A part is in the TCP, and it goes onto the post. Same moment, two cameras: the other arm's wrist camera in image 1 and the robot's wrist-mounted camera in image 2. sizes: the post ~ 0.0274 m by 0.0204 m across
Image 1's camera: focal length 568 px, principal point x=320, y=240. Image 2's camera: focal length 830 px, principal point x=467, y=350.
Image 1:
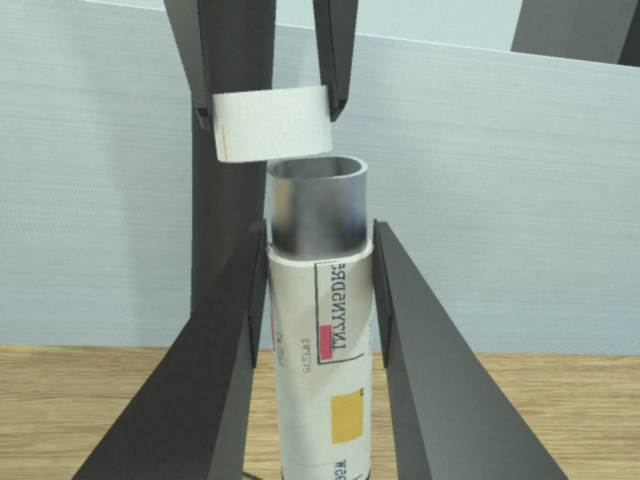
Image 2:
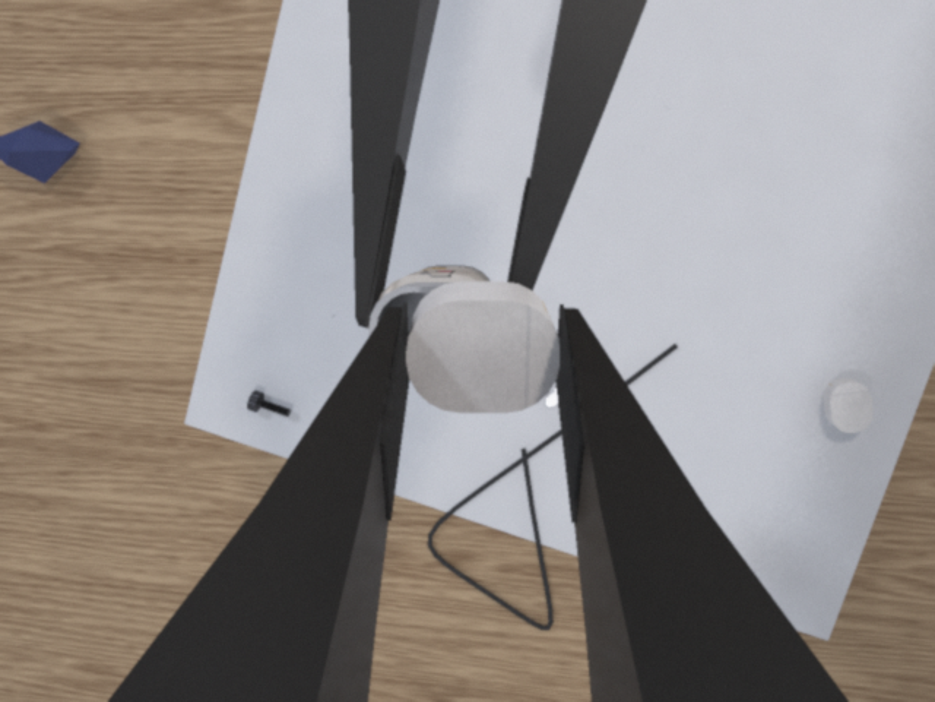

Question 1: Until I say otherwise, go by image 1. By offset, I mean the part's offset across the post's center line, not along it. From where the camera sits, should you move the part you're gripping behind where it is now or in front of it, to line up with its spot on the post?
Behind
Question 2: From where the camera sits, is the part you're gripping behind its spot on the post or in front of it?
In front
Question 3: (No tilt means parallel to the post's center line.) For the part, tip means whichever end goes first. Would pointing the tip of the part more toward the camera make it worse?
Yes
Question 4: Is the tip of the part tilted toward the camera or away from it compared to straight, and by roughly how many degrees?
Toward the camera, 10°
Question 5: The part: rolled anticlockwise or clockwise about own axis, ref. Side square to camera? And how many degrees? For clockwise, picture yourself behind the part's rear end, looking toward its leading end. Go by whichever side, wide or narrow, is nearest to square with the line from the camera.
4 degrees anticlockwise
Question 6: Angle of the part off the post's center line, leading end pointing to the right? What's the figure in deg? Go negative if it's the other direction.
3
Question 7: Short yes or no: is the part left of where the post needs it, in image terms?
Yes
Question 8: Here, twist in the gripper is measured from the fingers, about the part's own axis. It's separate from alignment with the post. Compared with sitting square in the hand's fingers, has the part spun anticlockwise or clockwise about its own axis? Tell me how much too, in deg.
0 degrees
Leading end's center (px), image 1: x=275, y=154
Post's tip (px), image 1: x=317, y=167
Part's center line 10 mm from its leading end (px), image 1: x=271, y=116
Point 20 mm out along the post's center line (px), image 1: x=315, y=92
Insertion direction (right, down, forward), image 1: [0.02, 0.90, 0.43]
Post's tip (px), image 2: x=430, y=332
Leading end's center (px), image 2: x=481, y=334
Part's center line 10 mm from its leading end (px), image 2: x=482, y=347
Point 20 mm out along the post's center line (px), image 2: x=424, y=343
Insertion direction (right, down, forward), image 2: [0.02, -0.12, 0.99]
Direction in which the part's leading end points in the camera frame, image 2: [0.00, -0.30, 0.95]
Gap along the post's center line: 4.5 mm
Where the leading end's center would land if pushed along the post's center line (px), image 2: x=481, y=331
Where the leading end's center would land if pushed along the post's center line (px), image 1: x=276, y=170
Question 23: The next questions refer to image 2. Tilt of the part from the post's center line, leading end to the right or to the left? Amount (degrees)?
1 degree left
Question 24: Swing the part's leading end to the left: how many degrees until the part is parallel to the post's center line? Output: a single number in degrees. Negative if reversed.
-1
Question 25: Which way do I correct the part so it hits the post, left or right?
left
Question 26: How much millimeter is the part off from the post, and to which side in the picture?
11.3 mm to the right
